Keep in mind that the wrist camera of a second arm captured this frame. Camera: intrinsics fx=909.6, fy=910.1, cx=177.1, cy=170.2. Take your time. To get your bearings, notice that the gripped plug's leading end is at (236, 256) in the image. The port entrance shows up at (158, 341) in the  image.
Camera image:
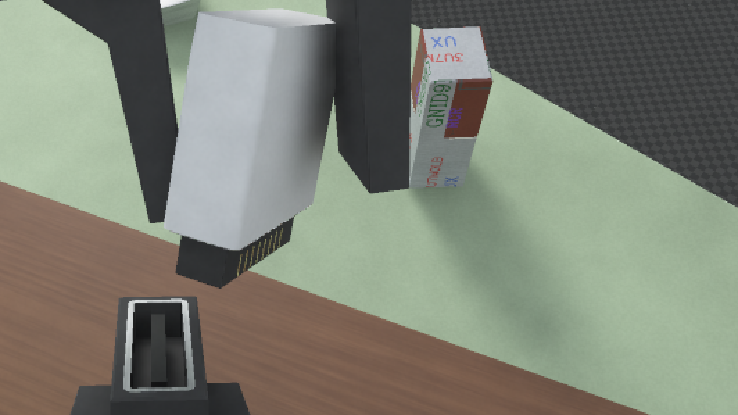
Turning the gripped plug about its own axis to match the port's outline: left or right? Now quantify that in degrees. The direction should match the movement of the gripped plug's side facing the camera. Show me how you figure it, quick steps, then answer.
Across its leading end, its midline runs from (215, 250) to (258, 263)
Matched to the port, that would run from (213, 253) to (259, 260)
So it's rolled about 29° left
So: 29° right

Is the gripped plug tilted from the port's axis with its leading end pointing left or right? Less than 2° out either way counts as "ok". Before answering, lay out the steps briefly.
Leading end at (236, 256)
30 mm back along its center line: (269, 73)
If it were straight, that would be at (238, 71)
The difference has a component of 30.8 px right
At about 6.6 px/mm, that's 30.8 / 6.6 = 4.7 mm
Its tail end leans asin(4.7 / 30) = 9° that way, so its leading end points left
So: Left

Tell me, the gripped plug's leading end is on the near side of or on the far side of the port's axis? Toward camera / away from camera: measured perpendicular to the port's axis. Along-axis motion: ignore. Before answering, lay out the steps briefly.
Leading end at (236, 256), port at (158, 341)
Gap along the axis ≈ 12.1 mm
Pushed straight in, it lands at (235, 325)
Its miss has a component of 15.3 px to the far side
Scale that way ≈ 2.78 px/mm
Offset = 15.3 / 2.78 = 5.5 mm
So: Far side

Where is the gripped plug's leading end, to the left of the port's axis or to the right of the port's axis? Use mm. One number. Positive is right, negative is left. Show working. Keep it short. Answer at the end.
Leading end at (236, 256), port at (158, 341)
Gap along the axis ≈ 12.1 mm
Pushed straight in, it lands at (235, 325)
Its miss has a component of 77.3 px right
Scale that way ≈ 6.19 px/mm
Offset = 77.3 / 6.19 = 12.5 mm
So: 12.5

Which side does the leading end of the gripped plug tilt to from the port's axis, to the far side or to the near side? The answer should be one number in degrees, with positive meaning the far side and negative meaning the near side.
-1

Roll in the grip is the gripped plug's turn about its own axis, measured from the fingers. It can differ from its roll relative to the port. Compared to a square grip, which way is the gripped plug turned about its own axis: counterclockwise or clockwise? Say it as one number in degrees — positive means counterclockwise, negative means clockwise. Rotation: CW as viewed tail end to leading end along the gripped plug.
-29

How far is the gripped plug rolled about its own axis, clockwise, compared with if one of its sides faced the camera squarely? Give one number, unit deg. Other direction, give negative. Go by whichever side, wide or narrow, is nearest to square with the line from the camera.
20

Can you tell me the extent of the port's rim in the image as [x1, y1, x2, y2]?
[130, 301, 188, 388]

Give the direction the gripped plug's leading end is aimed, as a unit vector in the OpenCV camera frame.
[-0.15, 0.95, 0.26]
